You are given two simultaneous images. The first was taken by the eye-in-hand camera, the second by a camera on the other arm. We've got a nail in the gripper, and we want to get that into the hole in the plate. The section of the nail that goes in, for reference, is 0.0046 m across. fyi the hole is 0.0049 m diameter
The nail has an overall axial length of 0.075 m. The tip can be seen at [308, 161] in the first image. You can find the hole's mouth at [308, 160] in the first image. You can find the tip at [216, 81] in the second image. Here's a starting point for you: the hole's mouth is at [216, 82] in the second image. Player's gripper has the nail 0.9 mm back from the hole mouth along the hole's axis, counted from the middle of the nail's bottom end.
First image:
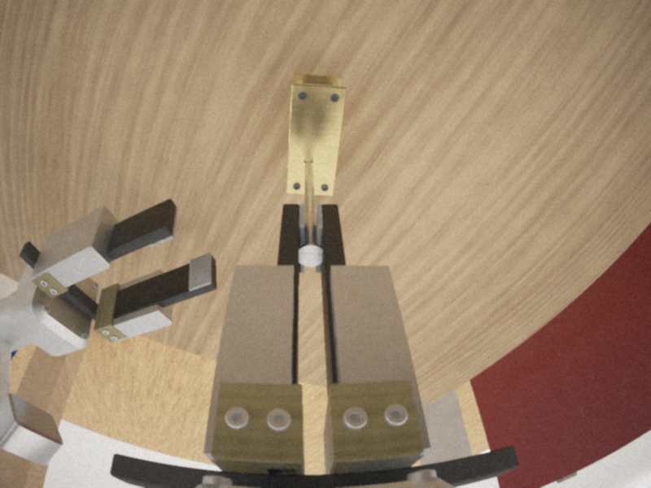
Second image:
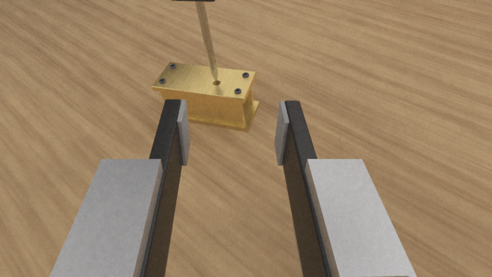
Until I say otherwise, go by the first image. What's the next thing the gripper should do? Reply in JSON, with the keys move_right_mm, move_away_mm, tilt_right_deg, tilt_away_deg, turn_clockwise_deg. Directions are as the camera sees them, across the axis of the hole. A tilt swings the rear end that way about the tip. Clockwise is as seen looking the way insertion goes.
{"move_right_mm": 0.0, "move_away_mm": 0.1, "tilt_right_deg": 0, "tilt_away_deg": 0, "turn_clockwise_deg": 0}
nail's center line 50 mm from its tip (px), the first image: [309, 214]
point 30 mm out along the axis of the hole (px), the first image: [309, 188]
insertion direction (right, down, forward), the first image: [-0.05, -0.64, 0.77]
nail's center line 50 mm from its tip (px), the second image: [200, 5]
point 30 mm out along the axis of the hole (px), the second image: [207, 41]
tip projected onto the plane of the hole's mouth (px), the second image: [216, 82]
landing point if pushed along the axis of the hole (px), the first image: [308, 160]
